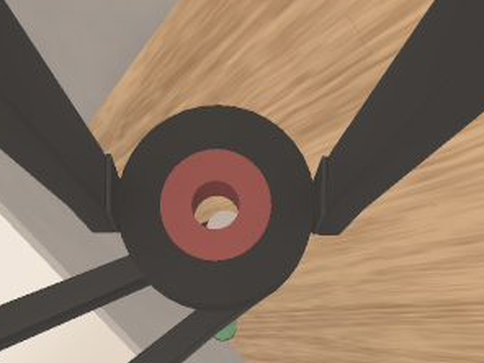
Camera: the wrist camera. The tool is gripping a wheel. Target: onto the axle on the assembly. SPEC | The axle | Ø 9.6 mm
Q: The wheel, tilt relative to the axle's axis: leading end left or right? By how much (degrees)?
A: 2° right
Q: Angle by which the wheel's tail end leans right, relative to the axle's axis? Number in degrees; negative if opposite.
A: -2
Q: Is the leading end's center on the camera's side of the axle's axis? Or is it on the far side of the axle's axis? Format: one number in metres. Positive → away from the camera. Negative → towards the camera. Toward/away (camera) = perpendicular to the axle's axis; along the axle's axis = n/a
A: 0.0025
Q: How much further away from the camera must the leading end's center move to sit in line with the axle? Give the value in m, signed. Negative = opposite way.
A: -0.0025
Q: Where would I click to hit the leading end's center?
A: [216, 218]
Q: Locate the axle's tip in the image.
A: [226, 230]
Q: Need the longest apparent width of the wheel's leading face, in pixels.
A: 188
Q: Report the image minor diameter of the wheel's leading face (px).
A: 185
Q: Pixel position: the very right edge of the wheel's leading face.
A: [310, 219]
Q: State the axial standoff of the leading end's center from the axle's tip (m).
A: 0.0008
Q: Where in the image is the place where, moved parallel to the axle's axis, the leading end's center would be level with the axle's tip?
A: [216, 219]
